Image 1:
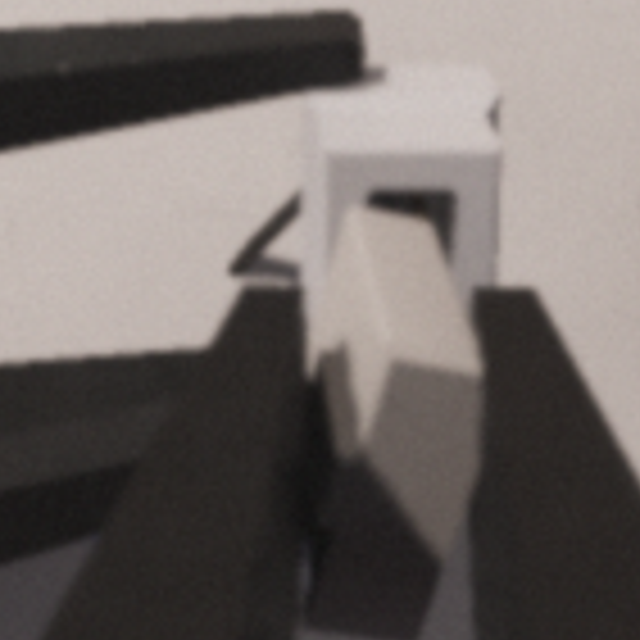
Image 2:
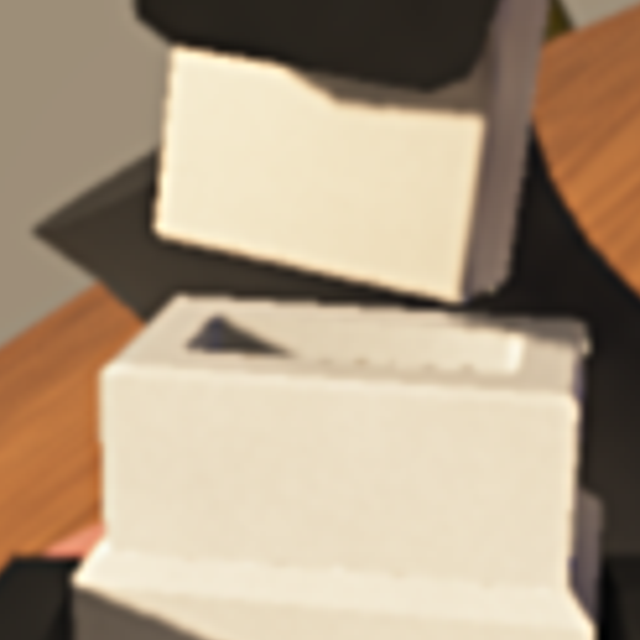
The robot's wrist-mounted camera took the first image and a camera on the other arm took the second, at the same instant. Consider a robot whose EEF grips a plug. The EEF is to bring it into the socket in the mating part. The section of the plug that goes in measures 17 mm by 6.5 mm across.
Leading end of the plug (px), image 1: [359, 316]
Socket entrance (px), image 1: [409, 297]
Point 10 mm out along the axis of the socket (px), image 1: [420, 350]
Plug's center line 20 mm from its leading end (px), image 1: [396, 475]
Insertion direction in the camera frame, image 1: [-0.06, -0.22, 0.97]
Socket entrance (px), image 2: [355, 341]
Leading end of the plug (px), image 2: [328, 259]
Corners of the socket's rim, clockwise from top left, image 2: [213, 313], [524, 332], [515, 373], [179, 350]
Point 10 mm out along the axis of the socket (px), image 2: [358, 158]
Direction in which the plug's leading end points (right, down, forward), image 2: [-0.13, 0.96, 0.24]
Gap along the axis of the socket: 5.6 mm
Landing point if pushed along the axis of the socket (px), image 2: [327, 364]
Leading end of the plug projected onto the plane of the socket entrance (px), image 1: [356, 289]
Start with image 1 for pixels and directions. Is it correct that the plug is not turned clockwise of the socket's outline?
No
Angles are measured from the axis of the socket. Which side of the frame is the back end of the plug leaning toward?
Right
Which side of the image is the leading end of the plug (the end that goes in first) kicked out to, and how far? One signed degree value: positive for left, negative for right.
3°
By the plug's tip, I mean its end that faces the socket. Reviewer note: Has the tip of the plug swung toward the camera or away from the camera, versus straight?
The tip has swung 7° toward the camera.
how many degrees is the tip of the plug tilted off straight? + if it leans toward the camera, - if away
+7°
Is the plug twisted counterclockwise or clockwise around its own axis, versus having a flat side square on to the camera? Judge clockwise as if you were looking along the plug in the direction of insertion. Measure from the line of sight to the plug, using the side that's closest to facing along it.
Clockwise
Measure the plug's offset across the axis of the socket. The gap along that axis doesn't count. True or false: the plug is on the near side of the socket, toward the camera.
True
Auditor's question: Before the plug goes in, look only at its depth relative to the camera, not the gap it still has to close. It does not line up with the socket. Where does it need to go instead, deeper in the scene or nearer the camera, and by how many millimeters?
Deeper in the scene, 1.4 mm
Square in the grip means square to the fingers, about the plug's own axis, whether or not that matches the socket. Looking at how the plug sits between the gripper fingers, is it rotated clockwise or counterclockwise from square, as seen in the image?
Clockwise
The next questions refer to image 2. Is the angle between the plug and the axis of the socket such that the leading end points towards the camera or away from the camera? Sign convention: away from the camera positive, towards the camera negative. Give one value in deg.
-3
